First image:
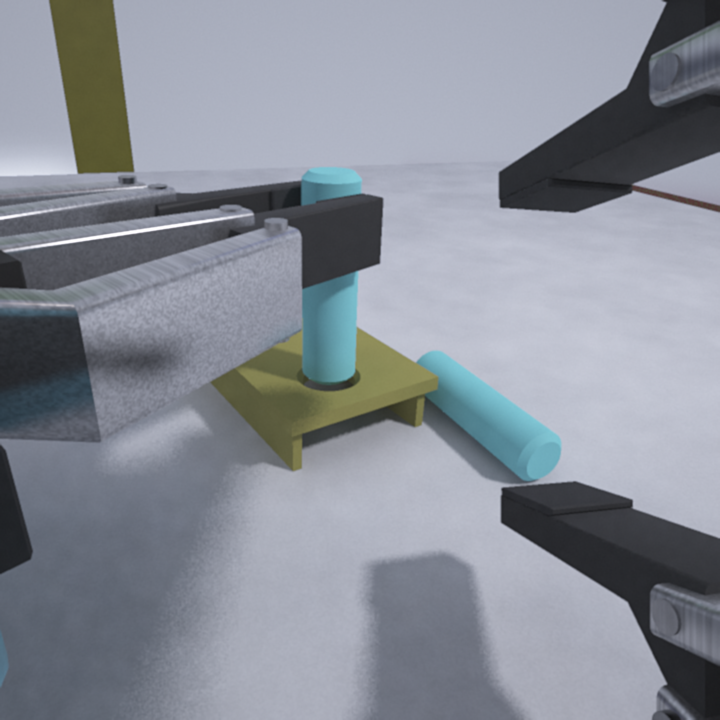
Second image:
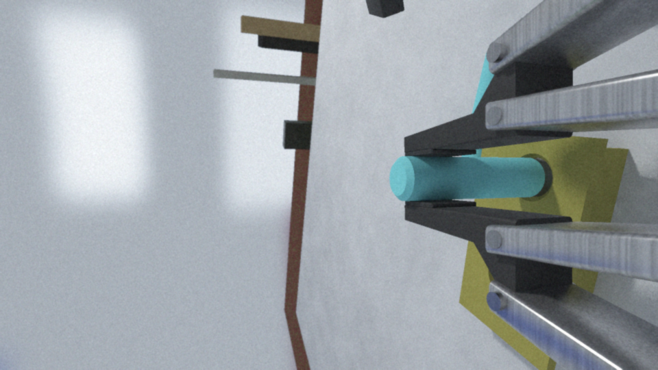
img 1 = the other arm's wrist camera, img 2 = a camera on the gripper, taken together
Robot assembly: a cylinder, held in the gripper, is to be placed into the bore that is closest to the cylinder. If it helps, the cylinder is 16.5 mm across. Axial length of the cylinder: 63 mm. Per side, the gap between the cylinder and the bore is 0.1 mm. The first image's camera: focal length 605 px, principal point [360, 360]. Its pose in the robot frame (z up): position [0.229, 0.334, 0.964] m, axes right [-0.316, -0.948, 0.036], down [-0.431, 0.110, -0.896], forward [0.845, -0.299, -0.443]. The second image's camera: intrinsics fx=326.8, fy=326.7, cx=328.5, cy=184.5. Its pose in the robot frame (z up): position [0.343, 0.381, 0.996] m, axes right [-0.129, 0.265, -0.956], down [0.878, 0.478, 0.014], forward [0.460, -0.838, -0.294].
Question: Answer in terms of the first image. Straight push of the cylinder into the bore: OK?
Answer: Yes. It's lined up and straight, so guide it straight in.
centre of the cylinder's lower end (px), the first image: [328, 375]
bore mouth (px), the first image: [328, 375]
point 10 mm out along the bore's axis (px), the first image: [329, 347]
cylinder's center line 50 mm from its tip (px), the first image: [331, 218]
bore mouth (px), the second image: [530, 177]
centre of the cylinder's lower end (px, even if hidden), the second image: [530, 177]
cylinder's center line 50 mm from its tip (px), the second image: [427, 178]
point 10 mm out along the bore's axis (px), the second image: [512, 177]
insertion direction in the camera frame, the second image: [0.96, -0.01, 0.29]
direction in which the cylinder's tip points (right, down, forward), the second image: [0.96, -0.01, 0.29]
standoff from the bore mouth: 0.1 mm
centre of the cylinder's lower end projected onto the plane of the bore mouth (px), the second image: [530, 177]
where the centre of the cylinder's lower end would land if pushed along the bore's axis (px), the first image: [328, 375]
